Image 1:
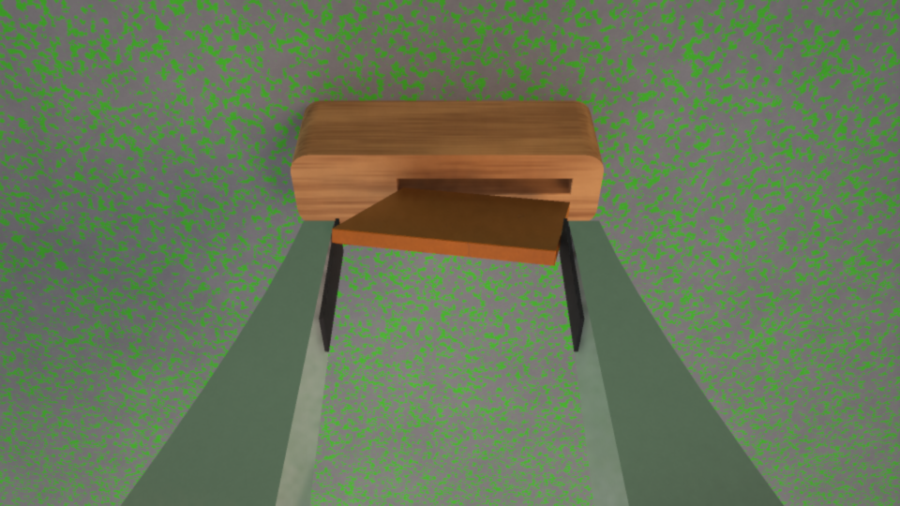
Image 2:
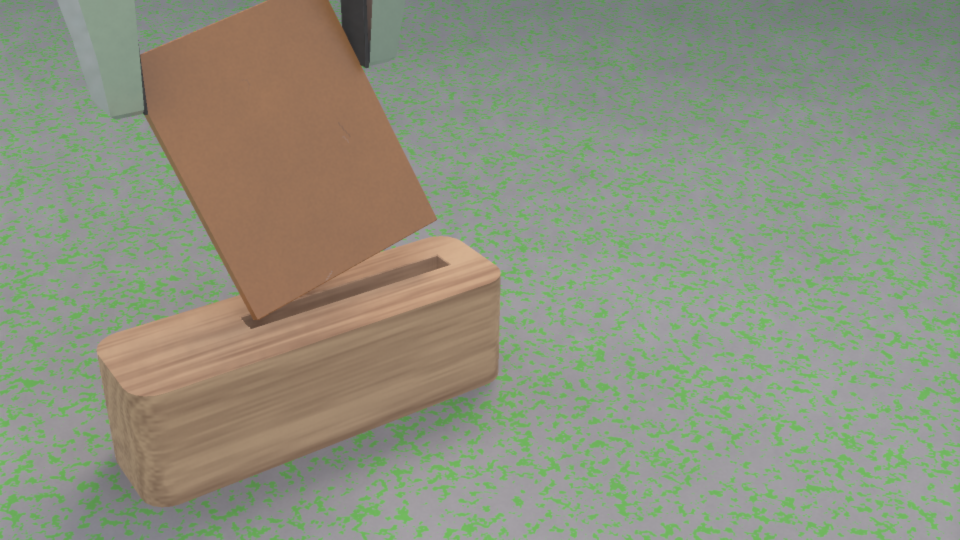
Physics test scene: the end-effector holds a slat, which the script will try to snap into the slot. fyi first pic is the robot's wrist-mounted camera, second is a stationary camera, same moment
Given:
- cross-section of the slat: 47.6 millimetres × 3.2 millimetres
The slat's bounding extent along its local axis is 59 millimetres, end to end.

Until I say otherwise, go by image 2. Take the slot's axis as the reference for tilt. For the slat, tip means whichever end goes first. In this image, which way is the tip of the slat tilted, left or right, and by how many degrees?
Right, 24 degrees
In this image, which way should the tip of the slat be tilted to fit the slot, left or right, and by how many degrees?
Left, 24 degrees
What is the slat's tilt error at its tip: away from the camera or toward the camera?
The tip is off by 22° toward the camera.
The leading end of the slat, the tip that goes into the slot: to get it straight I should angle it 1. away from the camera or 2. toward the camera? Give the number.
1
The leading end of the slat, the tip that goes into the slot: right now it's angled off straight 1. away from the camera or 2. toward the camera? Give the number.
2
